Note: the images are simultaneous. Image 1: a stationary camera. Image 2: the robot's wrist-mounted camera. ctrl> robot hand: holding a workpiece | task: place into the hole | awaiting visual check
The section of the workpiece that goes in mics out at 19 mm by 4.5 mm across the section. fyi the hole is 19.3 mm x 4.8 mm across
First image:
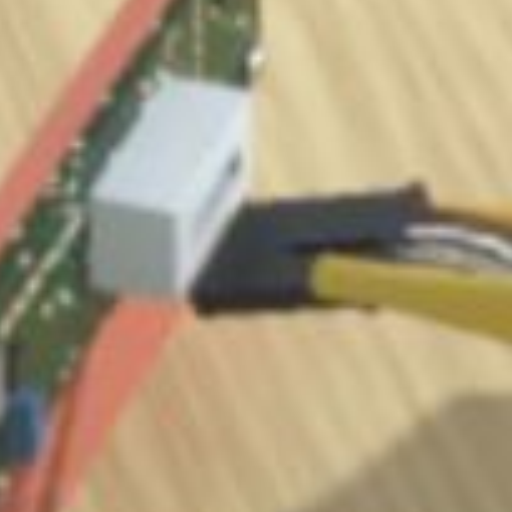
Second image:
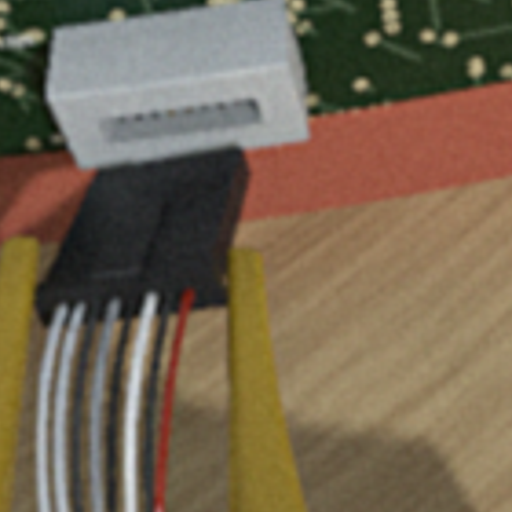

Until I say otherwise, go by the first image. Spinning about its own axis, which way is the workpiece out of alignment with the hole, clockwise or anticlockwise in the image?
It's out anticlockwise.
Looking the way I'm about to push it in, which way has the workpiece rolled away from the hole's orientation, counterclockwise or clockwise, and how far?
Counterclockwise, 6°.
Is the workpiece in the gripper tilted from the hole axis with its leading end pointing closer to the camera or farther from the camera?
Farther
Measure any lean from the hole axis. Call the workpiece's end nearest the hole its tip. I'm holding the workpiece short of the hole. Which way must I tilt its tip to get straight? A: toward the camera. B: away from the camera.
A
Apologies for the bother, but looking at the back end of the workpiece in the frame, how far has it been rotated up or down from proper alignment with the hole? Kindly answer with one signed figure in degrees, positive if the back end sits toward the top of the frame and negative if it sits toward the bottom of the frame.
+13°
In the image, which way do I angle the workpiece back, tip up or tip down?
Tip up
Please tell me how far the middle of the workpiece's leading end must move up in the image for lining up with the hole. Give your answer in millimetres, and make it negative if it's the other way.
7.6
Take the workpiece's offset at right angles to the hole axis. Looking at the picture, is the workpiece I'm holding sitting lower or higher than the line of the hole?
lower
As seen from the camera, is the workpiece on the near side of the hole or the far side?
far
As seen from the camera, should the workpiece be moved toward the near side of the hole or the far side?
near
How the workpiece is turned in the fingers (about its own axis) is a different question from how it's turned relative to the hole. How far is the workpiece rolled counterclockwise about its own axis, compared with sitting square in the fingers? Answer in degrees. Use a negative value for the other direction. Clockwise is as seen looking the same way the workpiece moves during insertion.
19
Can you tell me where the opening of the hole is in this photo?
(215, 198)
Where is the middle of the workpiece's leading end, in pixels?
(218, 260)
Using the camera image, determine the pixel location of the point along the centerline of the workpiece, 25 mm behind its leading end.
(386, 247)
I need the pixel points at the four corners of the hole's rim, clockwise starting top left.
(241, 142), (240, 173), (190, 255), (189, 223)
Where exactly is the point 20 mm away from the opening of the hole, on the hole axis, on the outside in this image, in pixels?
(363, 228)
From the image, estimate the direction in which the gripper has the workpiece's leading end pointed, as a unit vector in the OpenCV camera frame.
[-0.82, -0.01, 0.57]
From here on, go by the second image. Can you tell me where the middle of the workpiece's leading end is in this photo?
(173, 171)
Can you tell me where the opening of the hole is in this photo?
(179, 122)
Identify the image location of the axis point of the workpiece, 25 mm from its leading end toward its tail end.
(129, 290)
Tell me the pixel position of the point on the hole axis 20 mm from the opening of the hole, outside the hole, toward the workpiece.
(177, 257)
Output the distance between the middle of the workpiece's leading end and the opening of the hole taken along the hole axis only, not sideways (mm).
1.3 mm
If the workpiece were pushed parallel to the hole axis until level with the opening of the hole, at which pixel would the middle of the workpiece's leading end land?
(173, 163)
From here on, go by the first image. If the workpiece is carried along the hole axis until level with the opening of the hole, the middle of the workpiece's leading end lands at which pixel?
(208, 258)
